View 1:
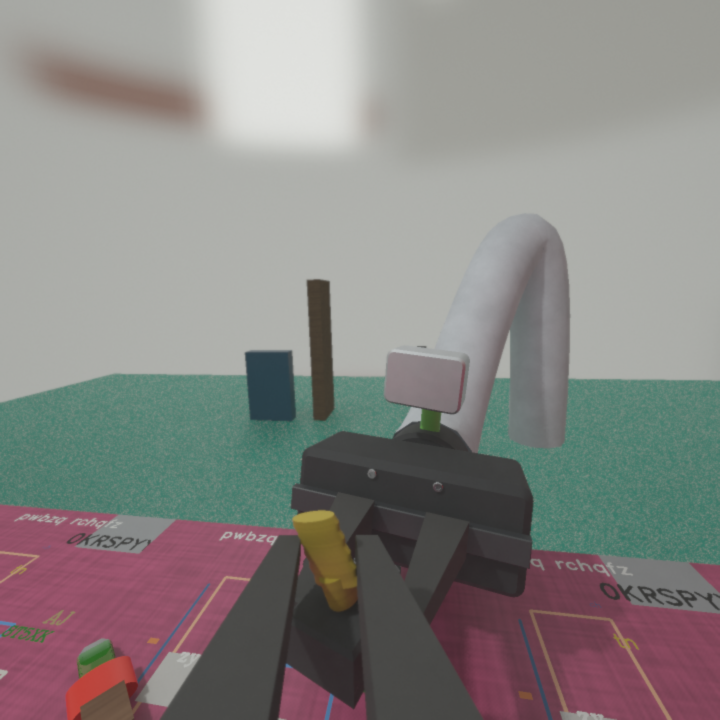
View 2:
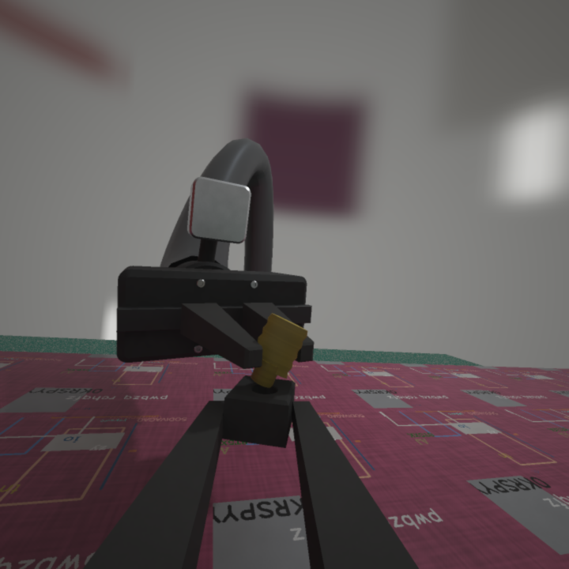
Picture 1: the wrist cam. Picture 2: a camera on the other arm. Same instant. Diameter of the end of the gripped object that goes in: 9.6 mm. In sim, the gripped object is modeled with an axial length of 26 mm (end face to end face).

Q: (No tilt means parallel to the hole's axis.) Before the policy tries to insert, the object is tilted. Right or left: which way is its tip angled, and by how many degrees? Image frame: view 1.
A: Right, 20 degrees

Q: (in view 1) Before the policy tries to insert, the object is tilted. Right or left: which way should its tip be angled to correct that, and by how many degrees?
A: Left, 20 degrees

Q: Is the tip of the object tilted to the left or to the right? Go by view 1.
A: The tip is tilted to the right.

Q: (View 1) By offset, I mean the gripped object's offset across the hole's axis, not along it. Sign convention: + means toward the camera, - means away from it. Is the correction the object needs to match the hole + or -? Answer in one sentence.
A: The correction is -.

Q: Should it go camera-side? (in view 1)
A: No.

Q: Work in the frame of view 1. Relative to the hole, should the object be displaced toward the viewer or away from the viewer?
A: Away from the viewer

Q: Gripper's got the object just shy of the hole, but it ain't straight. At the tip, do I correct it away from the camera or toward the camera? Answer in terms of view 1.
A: Away

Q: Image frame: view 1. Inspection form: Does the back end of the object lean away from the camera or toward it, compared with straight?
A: The back end leans 9° away from the camera.
